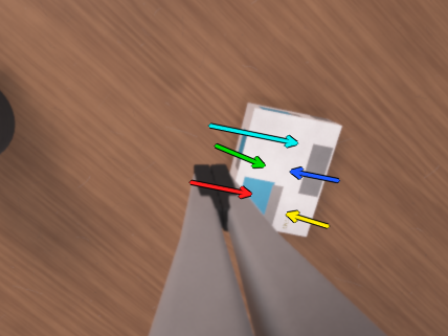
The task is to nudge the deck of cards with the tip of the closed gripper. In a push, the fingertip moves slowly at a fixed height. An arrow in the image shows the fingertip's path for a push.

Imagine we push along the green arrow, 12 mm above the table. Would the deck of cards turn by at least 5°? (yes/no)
no
